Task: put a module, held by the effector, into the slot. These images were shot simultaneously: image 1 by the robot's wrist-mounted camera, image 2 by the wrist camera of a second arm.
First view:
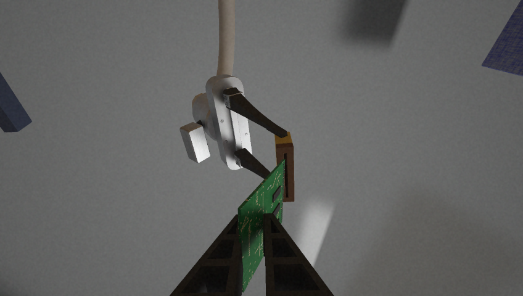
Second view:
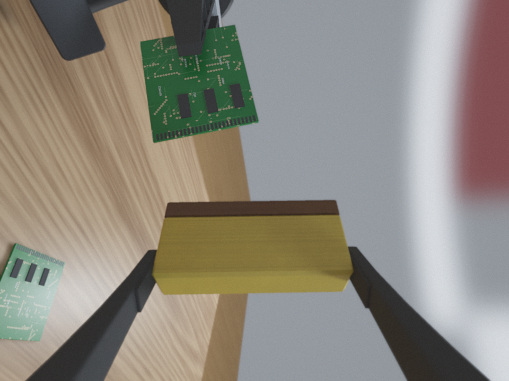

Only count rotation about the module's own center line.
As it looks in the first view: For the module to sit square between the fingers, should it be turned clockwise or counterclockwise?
counterclockwise

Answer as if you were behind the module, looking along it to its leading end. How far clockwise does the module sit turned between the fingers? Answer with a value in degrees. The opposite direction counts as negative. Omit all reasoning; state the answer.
2.4
